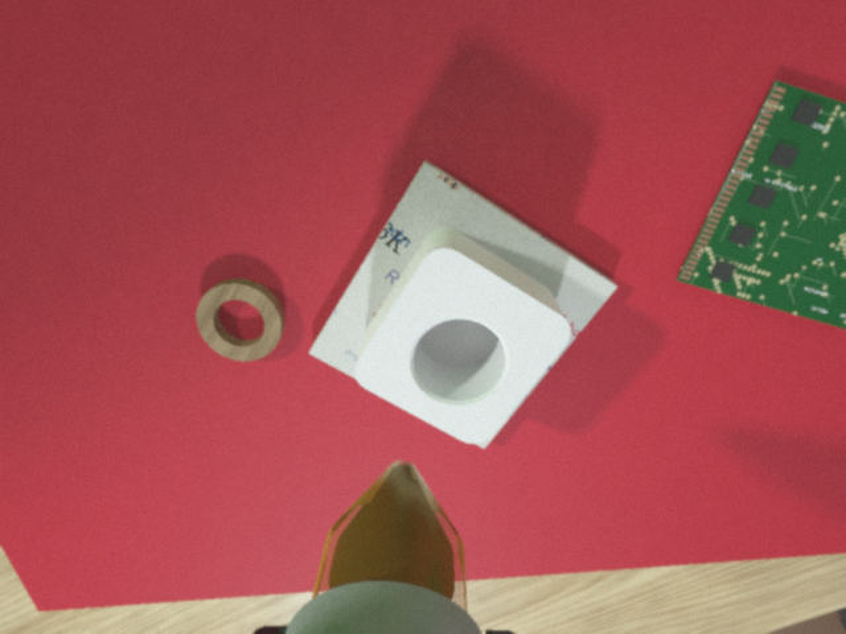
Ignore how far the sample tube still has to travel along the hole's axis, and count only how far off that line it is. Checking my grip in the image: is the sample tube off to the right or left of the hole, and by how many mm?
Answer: Left, 15.3 mm

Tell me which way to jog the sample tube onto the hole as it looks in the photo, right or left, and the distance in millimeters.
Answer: Right, 15.3 millimeters

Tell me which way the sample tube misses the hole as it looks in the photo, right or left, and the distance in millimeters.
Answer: Left, 15.3 millimeters

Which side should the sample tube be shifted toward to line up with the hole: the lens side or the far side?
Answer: the far side
